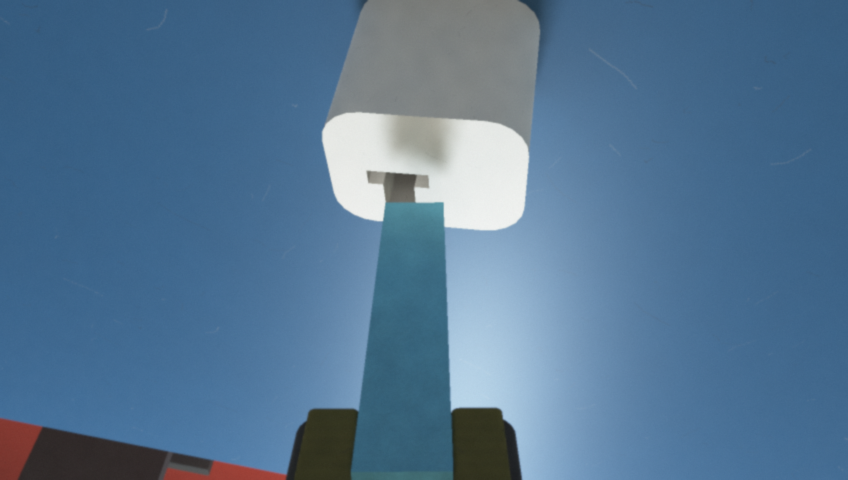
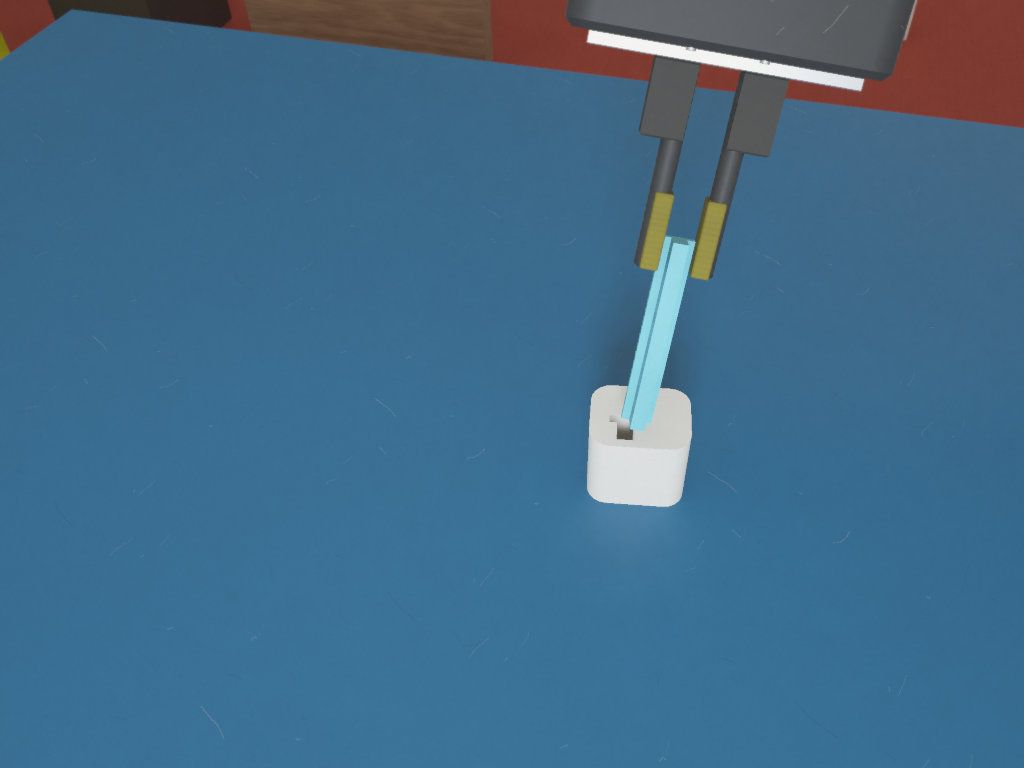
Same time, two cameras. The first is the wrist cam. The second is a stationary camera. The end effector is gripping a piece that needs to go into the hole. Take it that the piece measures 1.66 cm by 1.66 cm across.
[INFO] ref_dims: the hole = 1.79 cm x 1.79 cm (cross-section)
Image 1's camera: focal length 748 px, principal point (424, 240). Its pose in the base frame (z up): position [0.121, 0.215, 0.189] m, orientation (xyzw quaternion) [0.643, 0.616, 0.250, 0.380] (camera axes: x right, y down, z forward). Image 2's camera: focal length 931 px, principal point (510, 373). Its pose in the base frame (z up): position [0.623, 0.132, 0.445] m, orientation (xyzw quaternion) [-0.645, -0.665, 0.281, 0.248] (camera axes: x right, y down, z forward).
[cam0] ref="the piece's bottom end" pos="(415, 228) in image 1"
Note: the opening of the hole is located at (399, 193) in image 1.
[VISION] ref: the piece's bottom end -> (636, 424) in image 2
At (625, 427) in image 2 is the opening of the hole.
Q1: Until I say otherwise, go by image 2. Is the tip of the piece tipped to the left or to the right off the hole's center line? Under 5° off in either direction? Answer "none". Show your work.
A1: Tip at (636, 424)
50 mm back along its center line: (656, 338)
If it were straight, that would be at (642, 359)
The difference has a component of 12.5 px to the right
At about 1.97 px/mm, that's 12.5 / 1.97 = 6.3 mm
Its back end leans asin(6.3 / 50) = 7° that way, so its tip points to the left
So: Left

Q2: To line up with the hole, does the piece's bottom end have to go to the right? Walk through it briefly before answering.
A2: Tip at (636, 424), hole at (625, 427)
Gap along the axis ≈ 8.7 mm
Pushed straight in, it lands at (635, 434)
Its miss has a component of 10.8 px to the right
Scale that way ≈ 1.83 px/mm
Offset = 10.8 / 1.83 = 5.9 mm
So: No

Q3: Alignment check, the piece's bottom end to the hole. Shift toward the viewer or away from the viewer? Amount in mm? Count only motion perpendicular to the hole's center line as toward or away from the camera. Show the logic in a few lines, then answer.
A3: Image 2: tip at (636, 424), hole at (625, 427)
Image 1: tip at (415, 228), hole at (399, 193)
Let g be the gap along the axis, d the offset away from image 2's camera, and s the offset to the right in image 2
s ≈ 5.9 mm
In image 2 it looks 2.3 mm out along the axis: 0.65 g + 0.76 d - 0.01 s = 2.3
In image 1 it looks 8.9 mm out along the axis: 0.78 g - 0.62 d - 0.11 s = 8.9
Solving: g = 8.8 mm, d = -4.4 mm
So: Away, 4.4 mm

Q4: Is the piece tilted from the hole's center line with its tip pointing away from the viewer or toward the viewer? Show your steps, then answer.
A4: If it were straight, the piece would be seen about 41° from end-on
It's seen about 67° from end-on
Its back end leans 67 - 41 = 26° away from the viewer, so its tip points toward the viewer
So: Toward
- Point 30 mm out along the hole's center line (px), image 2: (628, 390)
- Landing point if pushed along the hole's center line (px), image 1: (419, 205)

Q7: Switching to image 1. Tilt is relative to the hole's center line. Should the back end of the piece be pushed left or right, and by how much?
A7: Left, 4°
